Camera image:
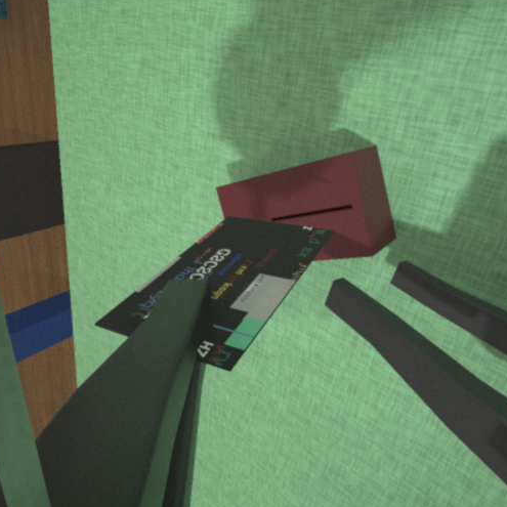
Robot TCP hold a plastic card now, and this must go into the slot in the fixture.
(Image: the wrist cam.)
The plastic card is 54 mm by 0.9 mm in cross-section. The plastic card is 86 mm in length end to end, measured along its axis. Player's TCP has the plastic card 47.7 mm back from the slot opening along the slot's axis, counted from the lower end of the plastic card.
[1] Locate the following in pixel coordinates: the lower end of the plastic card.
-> (277, 223)
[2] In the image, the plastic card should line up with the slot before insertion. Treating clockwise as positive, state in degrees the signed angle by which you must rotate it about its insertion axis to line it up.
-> -17°
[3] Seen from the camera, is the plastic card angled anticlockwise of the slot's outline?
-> No
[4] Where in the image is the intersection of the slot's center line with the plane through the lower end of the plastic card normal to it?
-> (257, 236)
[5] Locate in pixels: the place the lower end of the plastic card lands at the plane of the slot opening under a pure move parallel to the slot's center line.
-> (327, 201)
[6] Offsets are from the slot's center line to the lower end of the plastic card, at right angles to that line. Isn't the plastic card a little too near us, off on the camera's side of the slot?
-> Yes
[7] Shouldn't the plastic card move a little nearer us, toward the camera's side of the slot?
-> No
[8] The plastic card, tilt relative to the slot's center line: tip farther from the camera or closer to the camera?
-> Farther
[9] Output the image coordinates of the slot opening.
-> (307, 214)
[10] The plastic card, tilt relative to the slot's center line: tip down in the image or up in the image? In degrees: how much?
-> Up, 13°
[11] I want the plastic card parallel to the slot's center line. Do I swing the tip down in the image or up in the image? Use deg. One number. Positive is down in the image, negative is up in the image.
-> 13
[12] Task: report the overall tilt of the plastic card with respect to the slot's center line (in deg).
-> 13°
